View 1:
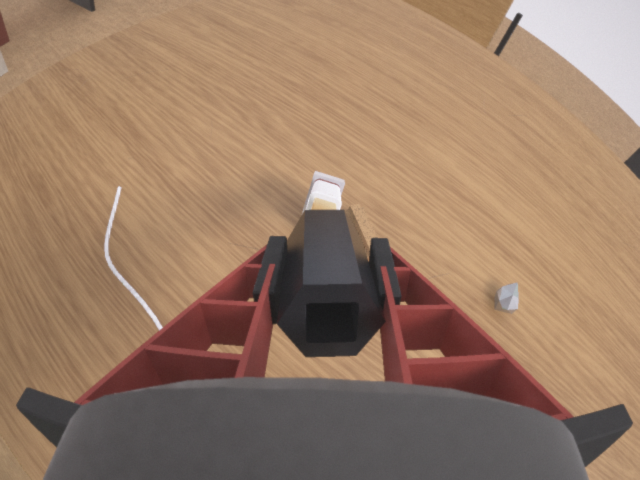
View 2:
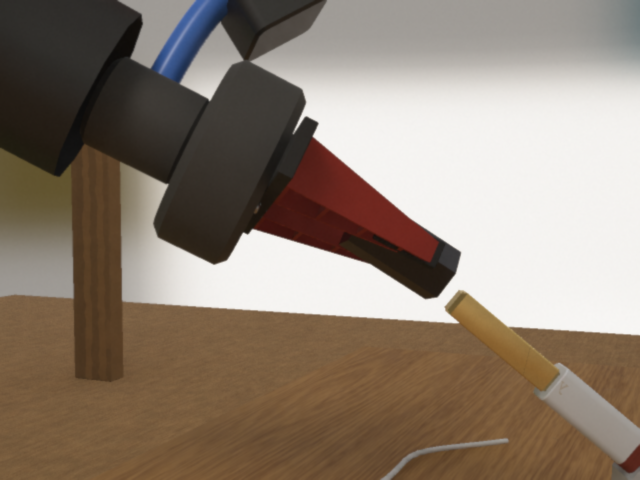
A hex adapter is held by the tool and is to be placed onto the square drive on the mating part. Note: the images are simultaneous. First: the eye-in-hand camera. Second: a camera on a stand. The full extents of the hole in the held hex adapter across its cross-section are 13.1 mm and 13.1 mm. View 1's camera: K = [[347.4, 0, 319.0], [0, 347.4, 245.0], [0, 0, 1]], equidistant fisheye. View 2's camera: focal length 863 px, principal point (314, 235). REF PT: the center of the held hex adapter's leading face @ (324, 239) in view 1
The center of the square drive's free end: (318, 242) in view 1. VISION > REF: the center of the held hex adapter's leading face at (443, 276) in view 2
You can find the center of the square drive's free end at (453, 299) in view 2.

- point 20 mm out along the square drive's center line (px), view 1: (315, 260)
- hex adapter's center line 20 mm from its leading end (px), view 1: (326, 267)
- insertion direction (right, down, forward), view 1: [0.04, -0.32, 0.95]
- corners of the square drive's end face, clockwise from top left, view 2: (458, 289), (463, 292), (447, 310), (443, 306)
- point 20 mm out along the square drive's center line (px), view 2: (419, 271)
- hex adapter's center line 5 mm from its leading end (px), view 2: (434, 270)
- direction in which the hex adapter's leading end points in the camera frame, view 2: [0.83, 0.53, 0.15]
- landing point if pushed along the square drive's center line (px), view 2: (461, 291)
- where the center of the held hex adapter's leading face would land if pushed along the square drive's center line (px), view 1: (325, 231)

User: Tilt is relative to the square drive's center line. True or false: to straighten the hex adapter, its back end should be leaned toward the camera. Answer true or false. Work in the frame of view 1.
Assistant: true

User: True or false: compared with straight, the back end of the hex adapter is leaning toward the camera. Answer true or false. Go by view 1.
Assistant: false

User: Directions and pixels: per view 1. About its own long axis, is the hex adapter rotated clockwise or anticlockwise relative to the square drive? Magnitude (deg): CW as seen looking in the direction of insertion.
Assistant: anticlockwise, 17°

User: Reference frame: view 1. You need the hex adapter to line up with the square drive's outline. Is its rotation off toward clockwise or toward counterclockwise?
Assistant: It's off toward counterclockwise.

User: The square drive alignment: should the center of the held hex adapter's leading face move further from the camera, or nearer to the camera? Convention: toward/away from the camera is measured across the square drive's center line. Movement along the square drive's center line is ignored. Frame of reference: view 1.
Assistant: further

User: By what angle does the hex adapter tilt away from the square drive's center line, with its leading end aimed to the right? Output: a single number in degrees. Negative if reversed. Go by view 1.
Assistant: -5

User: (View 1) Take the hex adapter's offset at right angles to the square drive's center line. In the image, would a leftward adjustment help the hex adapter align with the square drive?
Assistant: Yes
